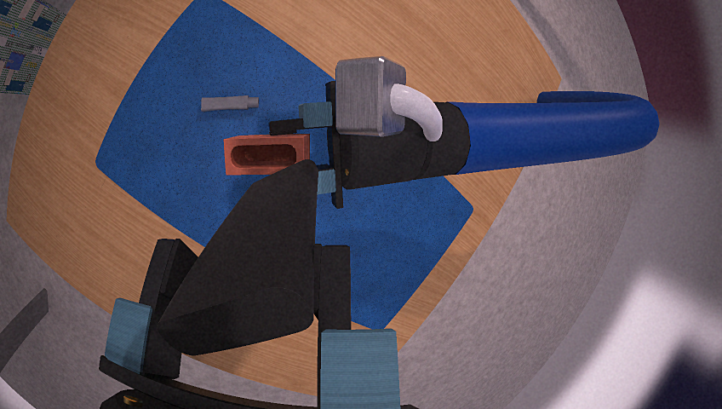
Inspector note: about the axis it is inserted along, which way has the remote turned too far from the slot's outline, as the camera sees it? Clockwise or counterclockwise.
counterclockwise
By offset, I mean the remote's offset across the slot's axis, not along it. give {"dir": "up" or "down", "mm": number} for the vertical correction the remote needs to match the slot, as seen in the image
{"dir": "up", "mm": 14.8}
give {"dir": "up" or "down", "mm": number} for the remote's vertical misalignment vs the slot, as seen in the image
{"dir": "down", "mm": 14.8}
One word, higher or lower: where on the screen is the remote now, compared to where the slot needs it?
lower
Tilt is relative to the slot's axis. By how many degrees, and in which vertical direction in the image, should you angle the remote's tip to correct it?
3° down
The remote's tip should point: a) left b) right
b
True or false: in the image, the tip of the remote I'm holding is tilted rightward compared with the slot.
False
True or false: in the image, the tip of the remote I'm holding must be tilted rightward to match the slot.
True
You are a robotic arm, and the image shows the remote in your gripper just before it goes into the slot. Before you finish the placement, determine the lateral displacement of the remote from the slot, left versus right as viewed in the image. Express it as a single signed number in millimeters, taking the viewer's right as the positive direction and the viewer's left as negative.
+16.9 mm
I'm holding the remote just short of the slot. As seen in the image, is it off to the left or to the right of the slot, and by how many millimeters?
To the right, 16.9 mm
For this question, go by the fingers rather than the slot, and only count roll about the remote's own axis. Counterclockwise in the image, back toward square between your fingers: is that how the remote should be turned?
No
